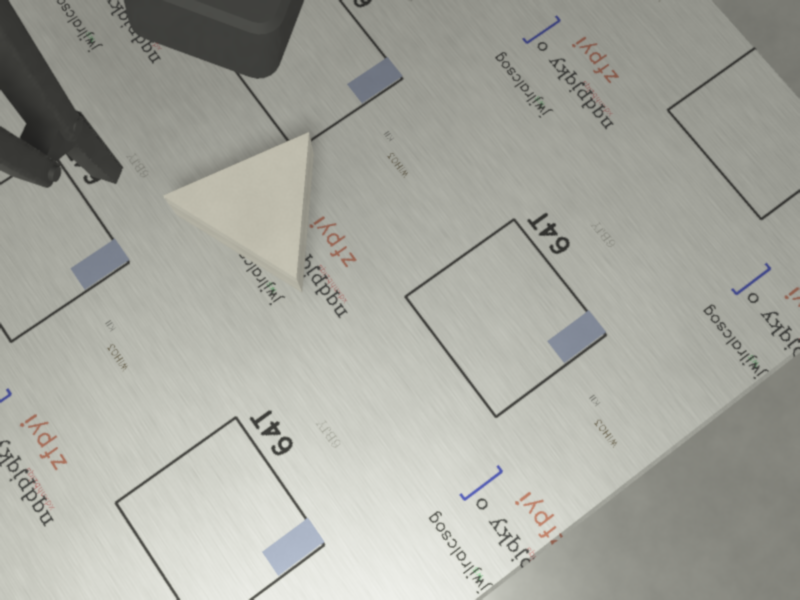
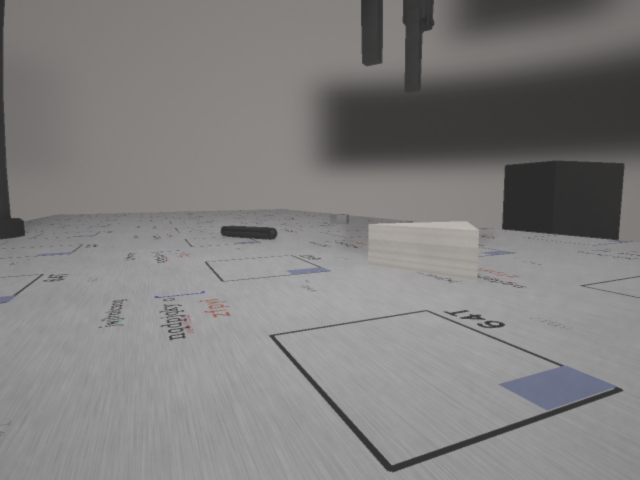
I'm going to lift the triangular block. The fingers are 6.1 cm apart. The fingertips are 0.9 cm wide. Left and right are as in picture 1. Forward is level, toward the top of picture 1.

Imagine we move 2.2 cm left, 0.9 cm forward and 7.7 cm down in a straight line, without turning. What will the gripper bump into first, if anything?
Nothing
